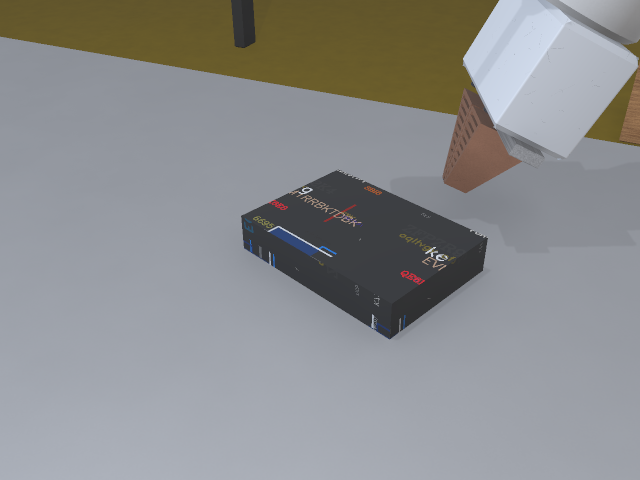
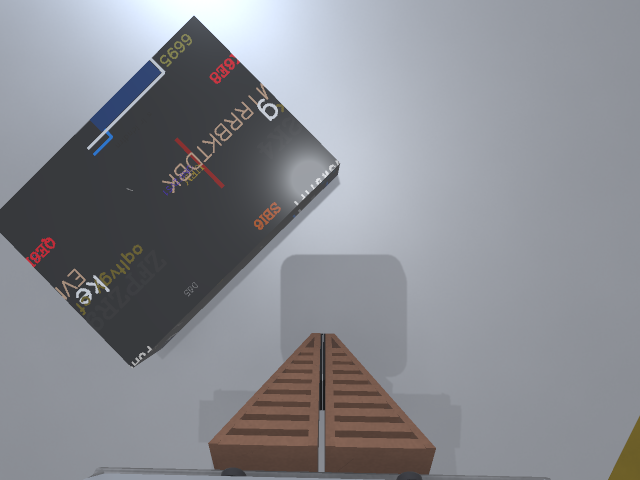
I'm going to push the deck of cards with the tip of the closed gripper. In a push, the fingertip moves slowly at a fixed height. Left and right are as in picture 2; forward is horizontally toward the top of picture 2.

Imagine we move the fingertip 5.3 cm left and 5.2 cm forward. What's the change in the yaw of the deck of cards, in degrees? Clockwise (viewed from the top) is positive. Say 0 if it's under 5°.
0

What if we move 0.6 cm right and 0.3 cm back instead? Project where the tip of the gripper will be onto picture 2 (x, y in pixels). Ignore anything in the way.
[340, 356]

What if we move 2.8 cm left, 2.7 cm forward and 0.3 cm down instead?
[244, 270]
